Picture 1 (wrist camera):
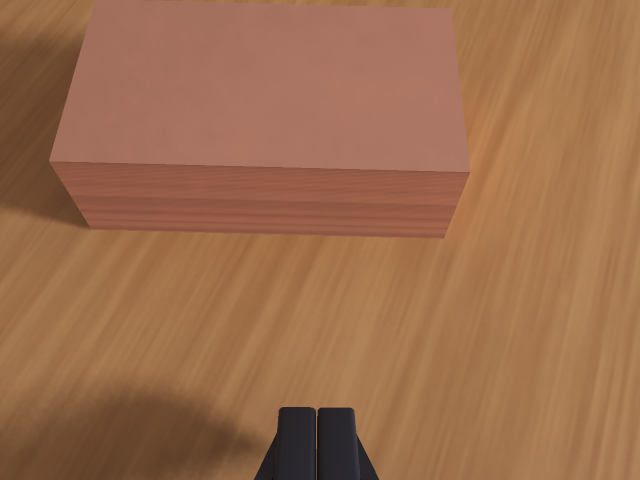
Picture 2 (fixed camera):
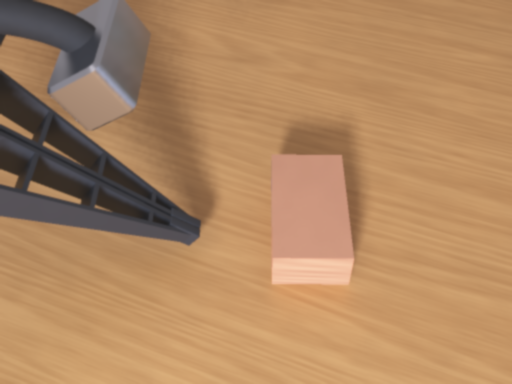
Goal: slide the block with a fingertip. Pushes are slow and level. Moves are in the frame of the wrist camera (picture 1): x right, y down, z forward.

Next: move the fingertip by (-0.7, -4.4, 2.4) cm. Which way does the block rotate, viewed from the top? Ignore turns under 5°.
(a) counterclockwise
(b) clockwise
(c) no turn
c

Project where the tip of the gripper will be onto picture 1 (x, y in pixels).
(279, 165)

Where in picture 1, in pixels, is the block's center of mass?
(270, 119)

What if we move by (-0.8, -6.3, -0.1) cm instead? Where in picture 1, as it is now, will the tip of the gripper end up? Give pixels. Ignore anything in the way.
(260, 20)

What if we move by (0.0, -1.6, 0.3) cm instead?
(316, 327)
